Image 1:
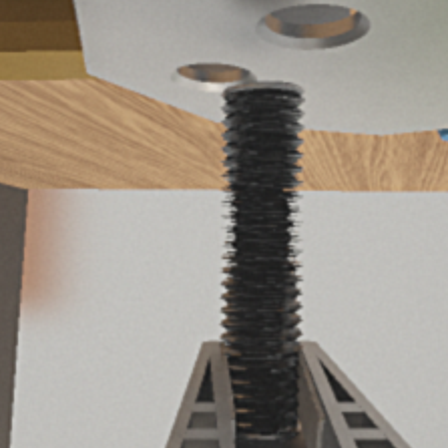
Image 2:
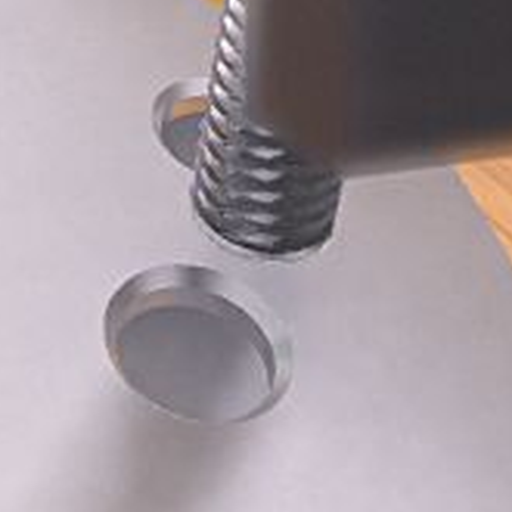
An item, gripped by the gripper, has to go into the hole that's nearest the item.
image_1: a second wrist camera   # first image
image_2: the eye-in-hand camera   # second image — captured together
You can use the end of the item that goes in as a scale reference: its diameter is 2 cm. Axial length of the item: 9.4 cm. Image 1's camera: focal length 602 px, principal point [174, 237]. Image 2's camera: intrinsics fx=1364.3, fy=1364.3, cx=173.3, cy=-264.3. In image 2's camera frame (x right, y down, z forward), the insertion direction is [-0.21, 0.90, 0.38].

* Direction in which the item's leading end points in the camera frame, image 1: [0.01, -1.00, -0.02]
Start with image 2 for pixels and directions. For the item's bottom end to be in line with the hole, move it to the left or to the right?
Left
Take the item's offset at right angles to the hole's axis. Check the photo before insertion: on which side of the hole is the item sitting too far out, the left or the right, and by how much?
The right, 2.8 mm
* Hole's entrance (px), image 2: [199, 339]
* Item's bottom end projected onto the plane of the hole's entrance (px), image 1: [265, 40]
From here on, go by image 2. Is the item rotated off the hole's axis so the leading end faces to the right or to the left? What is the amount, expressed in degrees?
Right, 5 deg
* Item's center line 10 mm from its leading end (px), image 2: [273, 153]
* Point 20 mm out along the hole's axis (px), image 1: [307, 117]
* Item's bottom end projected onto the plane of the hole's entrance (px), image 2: [239, 282]
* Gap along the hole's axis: 12.0 mm
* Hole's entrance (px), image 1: [311, 28]
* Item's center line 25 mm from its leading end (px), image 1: [261, 196]
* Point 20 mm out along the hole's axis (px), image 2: [235, 220]
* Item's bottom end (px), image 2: [260, 215]
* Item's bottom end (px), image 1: [262, 90]
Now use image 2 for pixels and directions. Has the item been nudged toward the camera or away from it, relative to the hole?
Away from it
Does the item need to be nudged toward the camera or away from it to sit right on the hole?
Toward it
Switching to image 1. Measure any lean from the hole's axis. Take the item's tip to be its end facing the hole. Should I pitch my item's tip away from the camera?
Yes.
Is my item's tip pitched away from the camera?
No.
